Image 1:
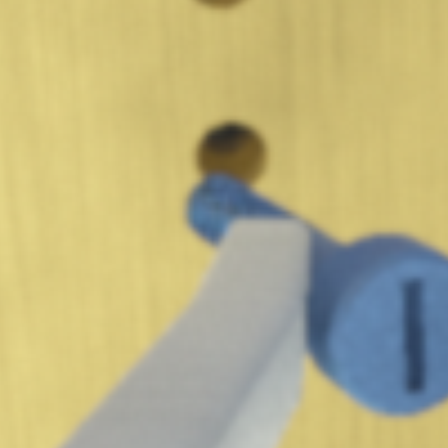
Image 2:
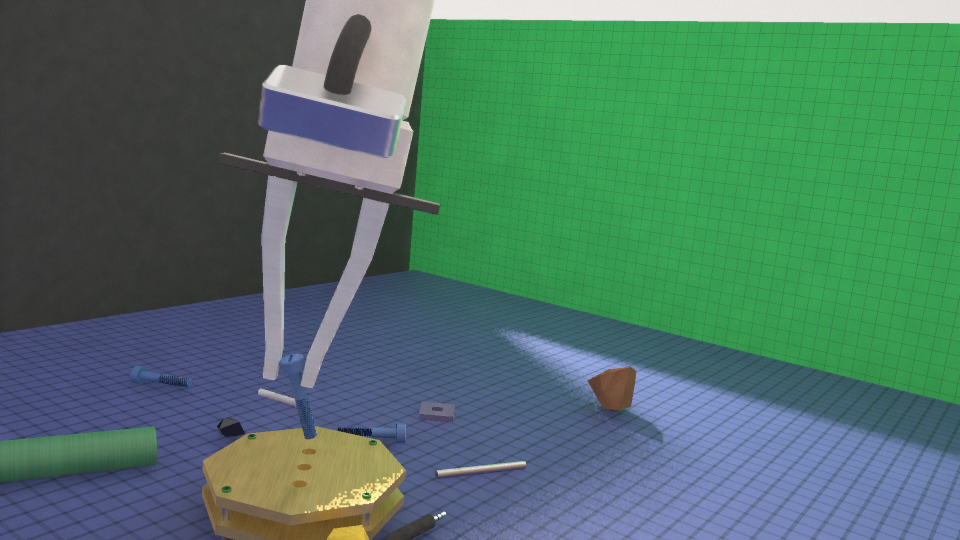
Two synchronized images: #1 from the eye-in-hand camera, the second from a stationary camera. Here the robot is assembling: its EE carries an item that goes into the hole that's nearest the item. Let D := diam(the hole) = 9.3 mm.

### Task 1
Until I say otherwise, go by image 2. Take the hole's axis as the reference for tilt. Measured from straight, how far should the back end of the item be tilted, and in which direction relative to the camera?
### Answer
2.2°, away from the camera
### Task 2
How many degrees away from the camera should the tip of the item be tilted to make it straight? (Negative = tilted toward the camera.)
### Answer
-2.2°
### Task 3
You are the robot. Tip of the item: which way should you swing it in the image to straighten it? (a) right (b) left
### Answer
b
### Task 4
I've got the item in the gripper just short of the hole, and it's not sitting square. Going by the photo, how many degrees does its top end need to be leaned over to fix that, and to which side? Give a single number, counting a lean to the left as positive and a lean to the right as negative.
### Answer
-15.7°
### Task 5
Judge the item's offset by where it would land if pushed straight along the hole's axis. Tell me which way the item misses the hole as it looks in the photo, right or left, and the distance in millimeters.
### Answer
Right, 3.1 millimeters
